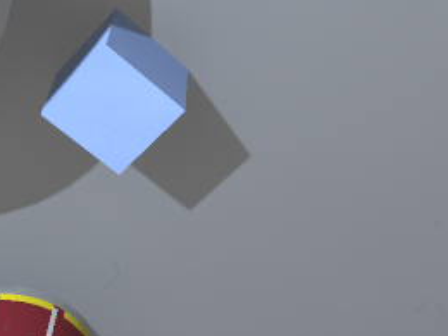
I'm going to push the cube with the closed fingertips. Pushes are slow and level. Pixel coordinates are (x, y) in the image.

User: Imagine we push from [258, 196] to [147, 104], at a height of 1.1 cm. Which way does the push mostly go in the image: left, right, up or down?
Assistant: left

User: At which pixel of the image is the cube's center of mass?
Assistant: [117, 90]

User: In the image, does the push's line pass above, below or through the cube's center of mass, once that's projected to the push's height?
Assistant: Through it

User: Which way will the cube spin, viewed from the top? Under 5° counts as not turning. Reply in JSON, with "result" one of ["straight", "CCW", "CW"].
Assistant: {"result": "straight"}
